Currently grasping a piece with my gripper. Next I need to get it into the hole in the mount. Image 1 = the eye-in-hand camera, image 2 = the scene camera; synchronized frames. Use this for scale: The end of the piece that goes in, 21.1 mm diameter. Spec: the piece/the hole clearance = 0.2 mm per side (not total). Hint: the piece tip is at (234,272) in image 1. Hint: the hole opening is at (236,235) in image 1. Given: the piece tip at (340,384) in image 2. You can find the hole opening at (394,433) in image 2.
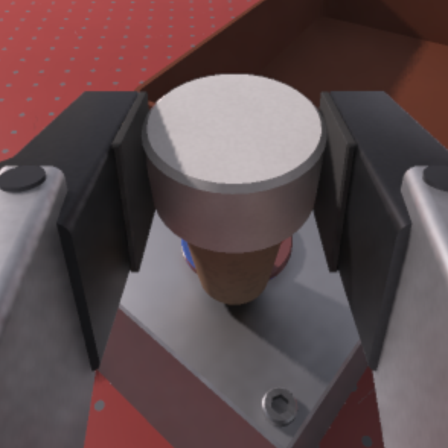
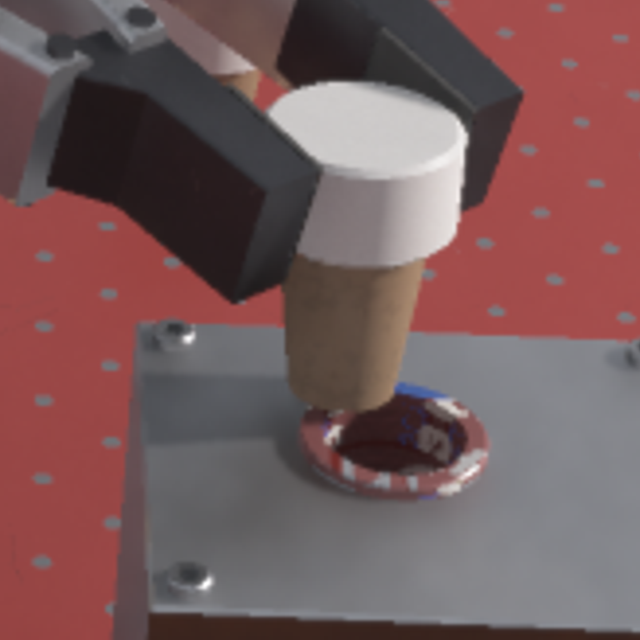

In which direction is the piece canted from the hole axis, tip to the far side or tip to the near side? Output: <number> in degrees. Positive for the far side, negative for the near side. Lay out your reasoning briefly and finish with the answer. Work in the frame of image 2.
Tip at (340,384)
30 mm back along its center line: (356,208)
If it were straight, that would be at (359,214)
The difference has a component of 5.3 px to the far side
At about 3.54 px/mm, that's 5.3 / 3.54 = 1.5 mm
Its tail end leans asin(1.5 / 30) = 3° that way, so its tip points to the near side
Answer: -3
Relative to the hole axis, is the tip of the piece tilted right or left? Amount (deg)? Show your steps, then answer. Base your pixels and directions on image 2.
Tip at (340,384)
30 mm back along its center line: (356,208)
If it were straight, that would be at (359,214)
The difference has a component of 4.3 px left
At about 6.9 px/mm, that's 4.3 / 6.9 = 0.6 mm
Its tail end leans asin(0.6 / 30) = 1° that way, so its tip points right
Answer: 1 degree right
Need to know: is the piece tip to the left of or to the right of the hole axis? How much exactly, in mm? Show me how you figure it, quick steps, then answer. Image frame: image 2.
Tip at (340,384), hole at (394,433)
Gap along the axis ≈ 1.5 mm
Pushed straight in, it lands at (339,392)
Its miss has a component of 58.9 px left
Scale that way ≈ 6.76 px/mm
Offset = 58.9 / 6.76 = 8.7 mm
Answer: 8.7 mm left
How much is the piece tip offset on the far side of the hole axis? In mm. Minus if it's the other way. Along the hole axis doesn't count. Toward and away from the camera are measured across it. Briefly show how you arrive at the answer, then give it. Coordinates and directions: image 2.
Image 2: tip at (340,384), hole at (394,433)
Image 1: tip at (234,272), hole at (236,235)
Let g be the gap along the axis, d the offset away from image 2's camera, and s the offset to the right in image 2
s ≈ -8.7 mm
In image 2 it looks 6.2 mm out along the axis: 0.83 g + 0.56 d + 0.01 s = 6.2
In image 1 it looks -8.5 mm out along the axis: 0.64 g - 0.53 d + 0.55 s = -8.5
Solving: g = 1.6 mm, d = 8.9 mm
Answer: 8.9
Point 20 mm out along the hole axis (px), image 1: (239,176)
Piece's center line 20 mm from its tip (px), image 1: (234,217)
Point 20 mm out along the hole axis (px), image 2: (408,319)
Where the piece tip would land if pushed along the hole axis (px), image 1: (234,276)
